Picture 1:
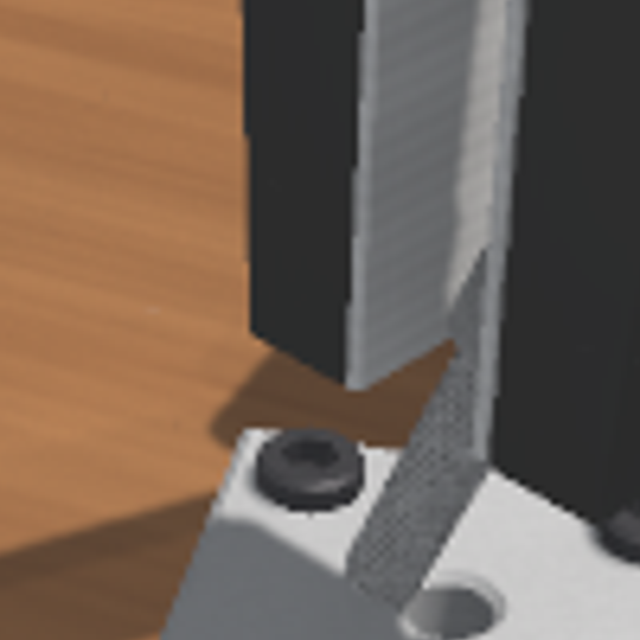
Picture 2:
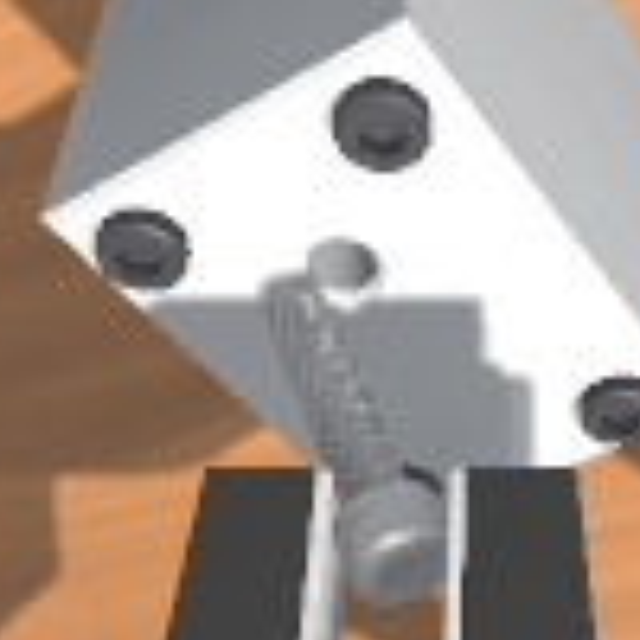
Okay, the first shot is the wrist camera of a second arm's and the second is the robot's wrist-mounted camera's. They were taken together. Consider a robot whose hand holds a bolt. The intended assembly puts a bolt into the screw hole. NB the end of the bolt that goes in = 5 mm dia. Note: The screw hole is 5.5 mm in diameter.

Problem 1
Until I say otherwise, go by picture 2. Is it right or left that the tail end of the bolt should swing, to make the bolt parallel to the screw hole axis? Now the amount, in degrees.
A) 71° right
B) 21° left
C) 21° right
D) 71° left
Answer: B
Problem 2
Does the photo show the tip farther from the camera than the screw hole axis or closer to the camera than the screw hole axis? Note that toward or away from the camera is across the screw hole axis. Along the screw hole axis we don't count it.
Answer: Farther
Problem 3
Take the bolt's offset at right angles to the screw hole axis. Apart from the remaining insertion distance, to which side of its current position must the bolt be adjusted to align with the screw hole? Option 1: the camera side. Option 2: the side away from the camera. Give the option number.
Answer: 1
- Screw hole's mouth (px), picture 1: [450, 603]
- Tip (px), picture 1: [382, 573]
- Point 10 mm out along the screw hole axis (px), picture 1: [463, 468]
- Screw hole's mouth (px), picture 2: [341, 272]
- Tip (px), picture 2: [293, 305]
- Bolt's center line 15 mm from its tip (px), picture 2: [352, 443]
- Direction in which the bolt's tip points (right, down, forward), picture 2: [-0.36, -0.71, 0.61]
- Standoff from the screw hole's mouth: 1.4 mm
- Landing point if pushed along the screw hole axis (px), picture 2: [295, 293]
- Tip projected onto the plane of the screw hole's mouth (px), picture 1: [380, 591]
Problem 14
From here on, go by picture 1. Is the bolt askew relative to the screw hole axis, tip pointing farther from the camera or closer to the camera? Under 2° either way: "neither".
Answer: Farther
